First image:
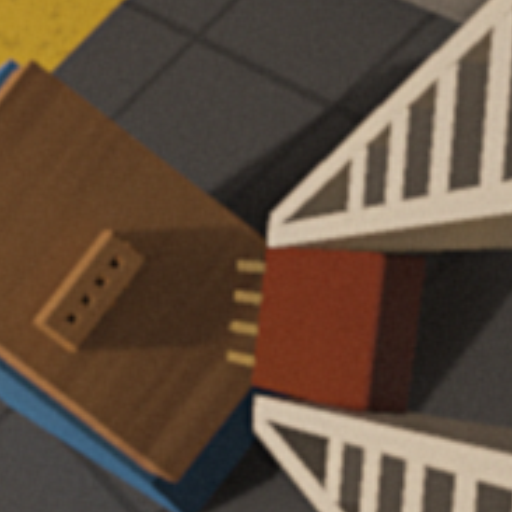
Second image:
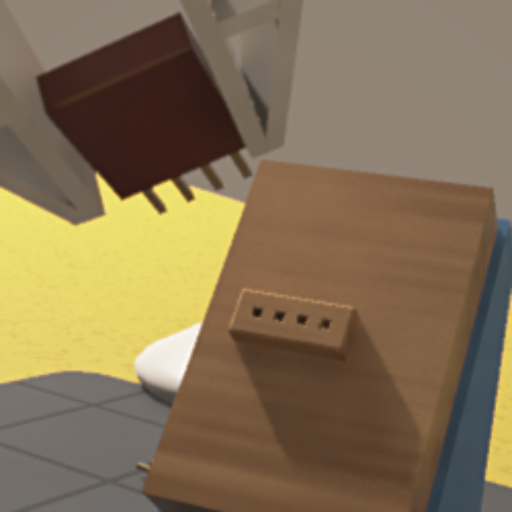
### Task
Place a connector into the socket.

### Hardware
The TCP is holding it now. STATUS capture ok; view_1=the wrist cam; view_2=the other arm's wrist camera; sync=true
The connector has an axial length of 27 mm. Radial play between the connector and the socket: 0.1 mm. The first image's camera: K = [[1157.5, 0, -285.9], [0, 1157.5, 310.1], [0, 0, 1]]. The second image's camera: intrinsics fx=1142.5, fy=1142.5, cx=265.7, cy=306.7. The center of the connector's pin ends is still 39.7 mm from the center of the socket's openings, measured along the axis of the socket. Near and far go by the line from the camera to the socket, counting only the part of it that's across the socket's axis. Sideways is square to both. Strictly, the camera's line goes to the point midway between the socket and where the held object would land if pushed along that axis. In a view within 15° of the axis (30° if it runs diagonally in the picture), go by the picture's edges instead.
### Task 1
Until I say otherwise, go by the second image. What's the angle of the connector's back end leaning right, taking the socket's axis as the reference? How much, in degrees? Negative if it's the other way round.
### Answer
-4

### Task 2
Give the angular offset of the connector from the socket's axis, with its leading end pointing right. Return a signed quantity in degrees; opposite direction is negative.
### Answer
4

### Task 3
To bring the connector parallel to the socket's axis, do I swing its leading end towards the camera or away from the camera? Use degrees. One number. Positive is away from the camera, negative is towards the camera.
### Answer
-5

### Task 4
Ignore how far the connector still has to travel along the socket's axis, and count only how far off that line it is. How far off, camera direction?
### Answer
3.4 mm too close to the camera.

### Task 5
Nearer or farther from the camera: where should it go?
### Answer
farther

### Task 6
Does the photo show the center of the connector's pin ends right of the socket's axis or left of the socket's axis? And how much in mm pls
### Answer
Left, 2.5 mm

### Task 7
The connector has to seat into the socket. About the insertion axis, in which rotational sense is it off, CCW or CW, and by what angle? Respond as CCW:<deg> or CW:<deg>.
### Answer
CCW:33
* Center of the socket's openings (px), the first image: (94, 291)
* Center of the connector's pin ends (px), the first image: (237, 310)
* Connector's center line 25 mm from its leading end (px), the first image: (381, 333)
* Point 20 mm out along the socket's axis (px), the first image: (143, 290)
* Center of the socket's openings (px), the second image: (290, 318)
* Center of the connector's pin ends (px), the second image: (204, 191)
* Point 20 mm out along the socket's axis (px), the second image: (256, 247)
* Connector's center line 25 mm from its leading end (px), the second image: (119, 72)
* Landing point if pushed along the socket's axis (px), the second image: (284, 344)
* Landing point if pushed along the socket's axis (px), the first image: (117, 306)
